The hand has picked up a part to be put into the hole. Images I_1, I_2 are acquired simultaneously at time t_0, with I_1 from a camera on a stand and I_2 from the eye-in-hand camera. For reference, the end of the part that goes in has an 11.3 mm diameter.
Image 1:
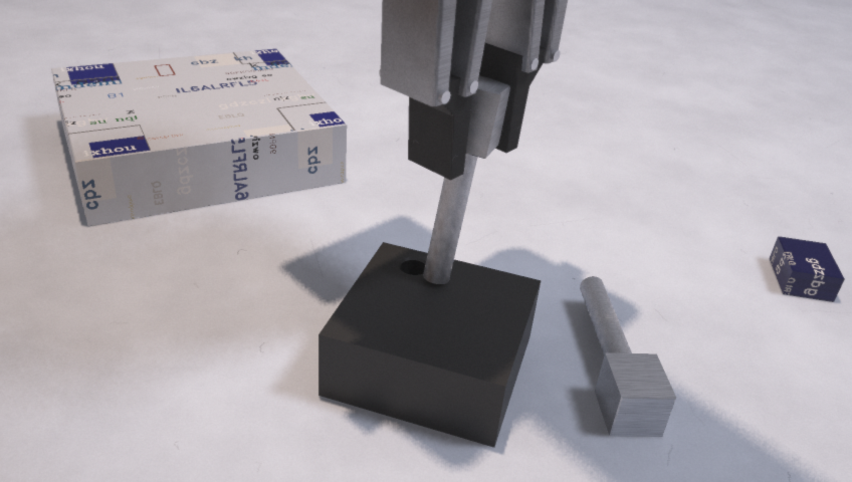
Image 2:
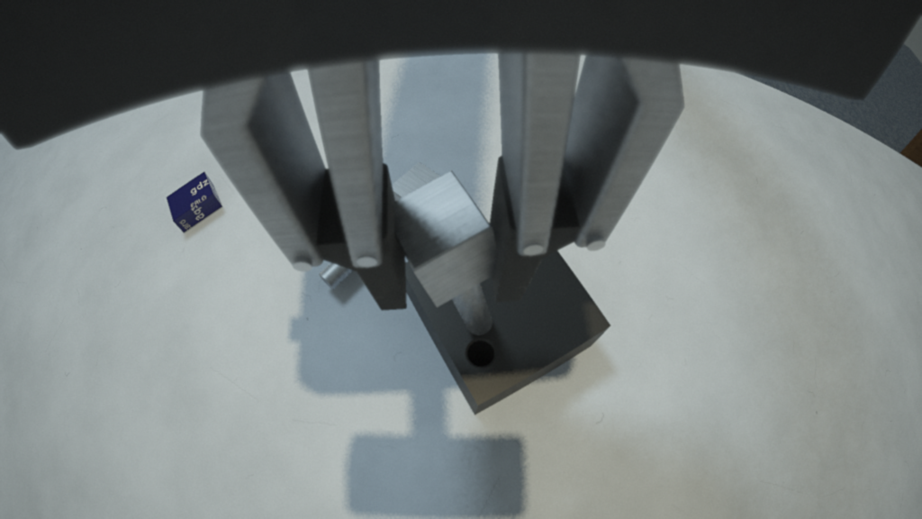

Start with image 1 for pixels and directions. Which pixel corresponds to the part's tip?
(436, 277)

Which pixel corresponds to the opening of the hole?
(413, 265)

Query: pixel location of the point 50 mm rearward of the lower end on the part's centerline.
(460, 168)

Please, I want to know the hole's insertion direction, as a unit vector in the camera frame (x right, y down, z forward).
[-0.08, 0.83, 0.55]

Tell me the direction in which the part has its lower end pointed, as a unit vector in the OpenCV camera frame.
[-0.19, 0.89, 0.41]

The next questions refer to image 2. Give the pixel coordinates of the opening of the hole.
(480, 353)

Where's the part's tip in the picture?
(479, 322)

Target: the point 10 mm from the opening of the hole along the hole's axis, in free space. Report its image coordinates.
(482, 346)

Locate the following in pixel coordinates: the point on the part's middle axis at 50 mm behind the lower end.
(458, 274)

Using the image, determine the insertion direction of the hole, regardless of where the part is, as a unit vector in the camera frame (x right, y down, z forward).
[0.00, 0.46, 0.89]

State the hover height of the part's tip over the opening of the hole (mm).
1.2 mm

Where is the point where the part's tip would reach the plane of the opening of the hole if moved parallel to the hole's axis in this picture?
(479, 323)

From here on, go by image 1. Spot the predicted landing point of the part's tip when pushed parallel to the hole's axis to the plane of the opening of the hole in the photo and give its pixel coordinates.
(435, 280)

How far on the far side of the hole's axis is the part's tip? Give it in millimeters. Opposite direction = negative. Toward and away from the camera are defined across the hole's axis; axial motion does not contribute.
-8.9

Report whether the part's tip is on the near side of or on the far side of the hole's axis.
near side

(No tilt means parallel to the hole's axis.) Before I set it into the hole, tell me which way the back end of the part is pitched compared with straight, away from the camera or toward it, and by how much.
Away from the camera by 8.7°

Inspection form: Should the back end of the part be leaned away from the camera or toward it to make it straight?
The back end should be leaned 8.7° toward the camera.

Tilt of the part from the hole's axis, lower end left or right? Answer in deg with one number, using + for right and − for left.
-6.2

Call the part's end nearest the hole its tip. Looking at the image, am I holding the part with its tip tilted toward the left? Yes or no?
Yes

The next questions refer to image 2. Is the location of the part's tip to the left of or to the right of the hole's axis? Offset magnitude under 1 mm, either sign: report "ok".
left

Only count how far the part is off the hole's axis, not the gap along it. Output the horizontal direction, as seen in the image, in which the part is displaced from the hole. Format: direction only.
left
